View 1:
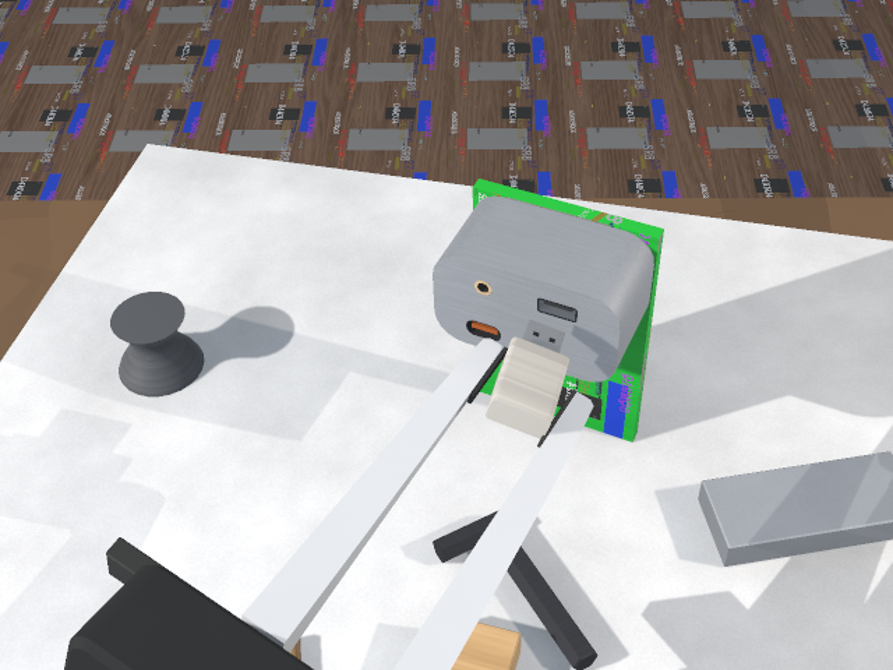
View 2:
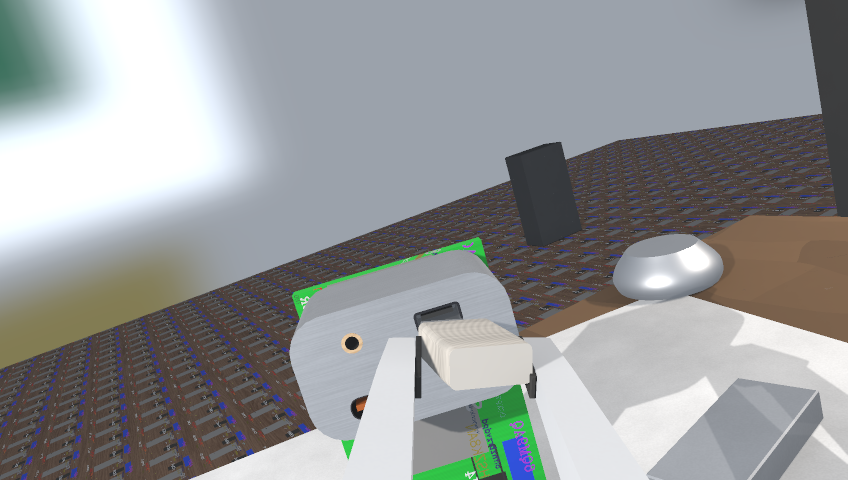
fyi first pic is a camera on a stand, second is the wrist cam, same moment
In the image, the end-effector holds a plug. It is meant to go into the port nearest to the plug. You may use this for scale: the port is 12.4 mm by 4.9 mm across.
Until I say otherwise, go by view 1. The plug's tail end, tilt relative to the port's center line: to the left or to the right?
Right

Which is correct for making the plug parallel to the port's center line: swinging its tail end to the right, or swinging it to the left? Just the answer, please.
Left

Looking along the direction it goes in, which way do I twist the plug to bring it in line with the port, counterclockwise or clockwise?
Twist it 16° counterclockwise.

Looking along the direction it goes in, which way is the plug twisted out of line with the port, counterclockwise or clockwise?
It's twisted 16° clockwise out of line.

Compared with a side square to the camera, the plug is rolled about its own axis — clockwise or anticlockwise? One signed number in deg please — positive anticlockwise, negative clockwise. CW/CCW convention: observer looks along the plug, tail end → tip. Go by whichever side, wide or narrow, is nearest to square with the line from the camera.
-6

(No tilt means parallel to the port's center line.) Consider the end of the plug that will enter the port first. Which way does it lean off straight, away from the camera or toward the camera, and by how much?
Away from the camera, 7°

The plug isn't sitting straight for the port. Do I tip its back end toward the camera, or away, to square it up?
Away
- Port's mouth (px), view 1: (557, 310)
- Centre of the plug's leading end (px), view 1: (545, 330)
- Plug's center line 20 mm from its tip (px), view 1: (532, 372)
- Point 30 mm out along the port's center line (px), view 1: (520, 373)
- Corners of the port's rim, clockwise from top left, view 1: (539, 299), (575, 310), (574, 321), (539, 310)
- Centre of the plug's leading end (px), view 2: (441, 327)
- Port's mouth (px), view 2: (438, 317)
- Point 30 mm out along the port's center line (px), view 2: (451, 354)
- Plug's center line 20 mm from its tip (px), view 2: (463, 344)
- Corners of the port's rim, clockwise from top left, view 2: (415, 315), (456, 303), (460, 318), (420, 331)
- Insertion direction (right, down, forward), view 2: [-0.08, -0.18, 0.98]
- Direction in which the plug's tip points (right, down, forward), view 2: [-0.23, -0.06, 0.97]
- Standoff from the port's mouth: 9.9 mm
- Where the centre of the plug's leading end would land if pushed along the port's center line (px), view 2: (438, 317)
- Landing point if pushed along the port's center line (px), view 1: (557, 310)
